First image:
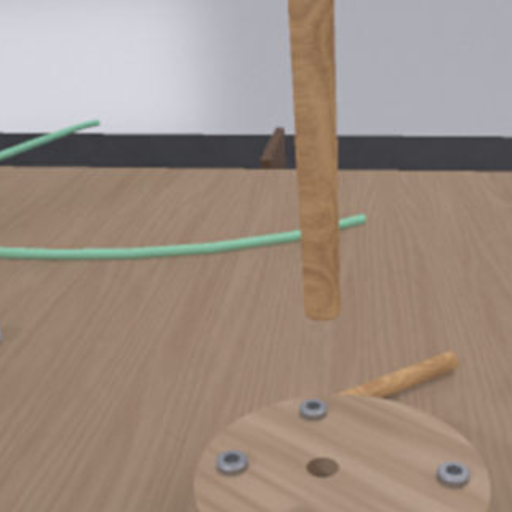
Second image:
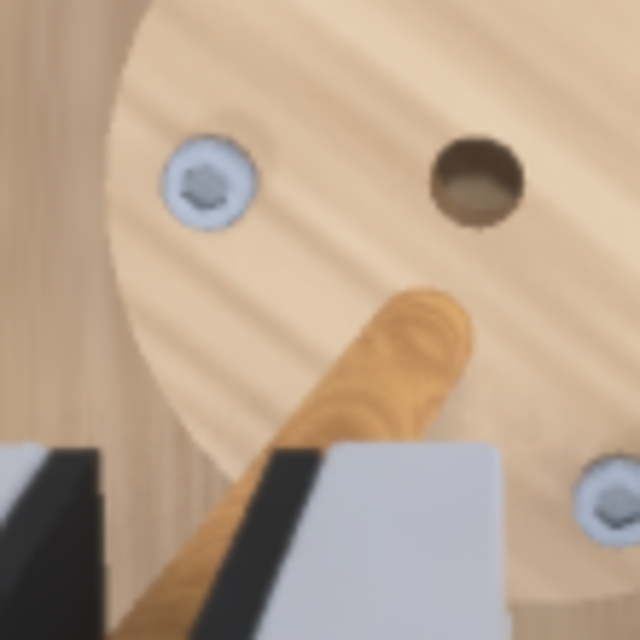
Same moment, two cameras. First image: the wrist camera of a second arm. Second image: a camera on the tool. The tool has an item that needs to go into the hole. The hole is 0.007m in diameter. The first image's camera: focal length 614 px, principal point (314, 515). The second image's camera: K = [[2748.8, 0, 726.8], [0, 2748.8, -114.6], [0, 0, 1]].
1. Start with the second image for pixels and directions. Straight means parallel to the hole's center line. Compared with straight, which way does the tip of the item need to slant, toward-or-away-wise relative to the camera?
Toward the camera

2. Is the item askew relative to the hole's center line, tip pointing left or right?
Right

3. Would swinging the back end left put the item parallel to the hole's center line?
No

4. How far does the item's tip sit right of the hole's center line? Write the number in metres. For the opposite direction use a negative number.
-0.0002
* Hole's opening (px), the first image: (322, 467)
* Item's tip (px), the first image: (322, 316)
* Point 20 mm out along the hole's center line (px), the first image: (323, 385)
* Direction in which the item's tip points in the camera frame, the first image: [0.05, 0.81, 0.58]
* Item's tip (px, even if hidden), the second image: (424, 337)
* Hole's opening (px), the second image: (477, 182)
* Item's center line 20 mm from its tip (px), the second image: (366, 418)
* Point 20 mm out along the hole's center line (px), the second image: (449, 267)
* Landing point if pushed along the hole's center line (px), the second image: (475, 181)
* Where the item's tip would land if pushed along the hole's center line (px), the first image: (322, 467)
